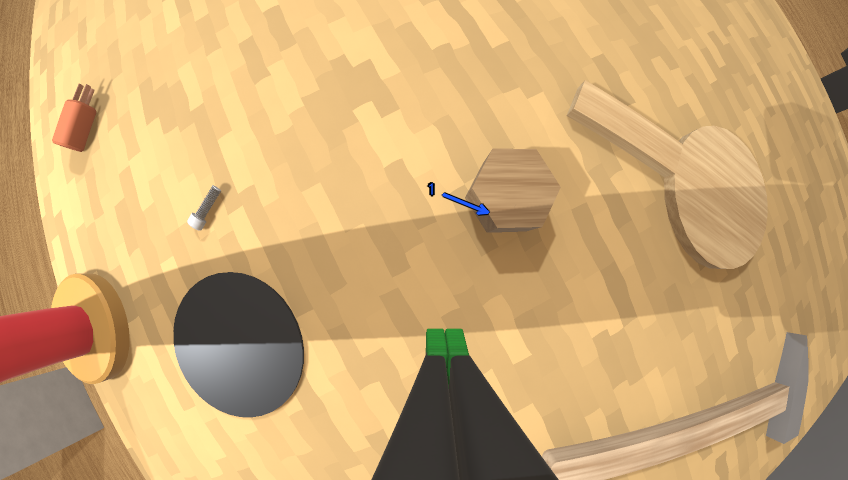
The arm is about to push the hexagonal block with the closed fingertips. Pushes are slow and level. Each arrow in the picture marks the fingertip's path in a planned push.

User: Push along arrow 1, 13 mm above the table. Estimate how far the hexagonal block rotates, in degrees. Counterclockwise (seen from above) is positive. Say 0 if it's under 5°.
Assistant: 20
